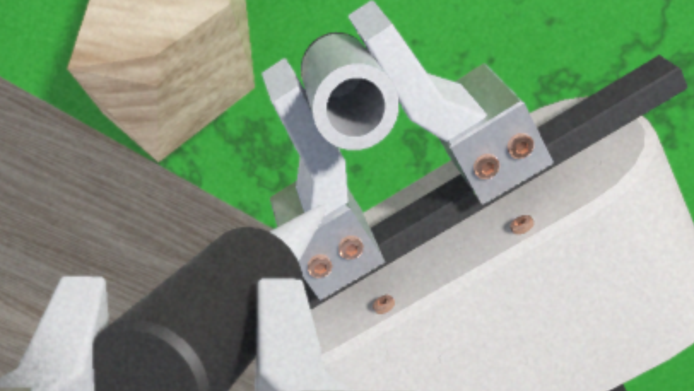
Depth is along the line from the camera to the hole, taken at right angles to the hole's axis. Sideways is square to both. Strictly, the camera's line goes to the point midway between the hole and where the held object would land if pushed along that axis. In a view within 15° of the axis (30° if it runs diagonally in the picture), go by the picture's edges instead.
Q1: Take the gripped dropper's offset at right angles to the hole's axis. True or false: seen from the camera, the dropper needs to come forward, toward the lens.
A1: True
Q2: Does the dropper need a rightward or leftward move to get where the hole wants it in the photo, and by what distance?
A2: Rightward, 12.5 mm
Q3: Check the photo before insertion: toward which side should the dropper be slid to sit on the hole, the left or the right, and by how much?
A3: The right, 12.5 mm
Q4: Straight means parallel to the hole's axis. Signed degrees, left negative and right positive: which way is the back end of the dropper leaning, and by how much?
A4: -18°
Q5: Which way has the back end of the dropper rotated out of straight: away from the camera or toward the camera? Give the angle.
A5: Toward the camera, 8°
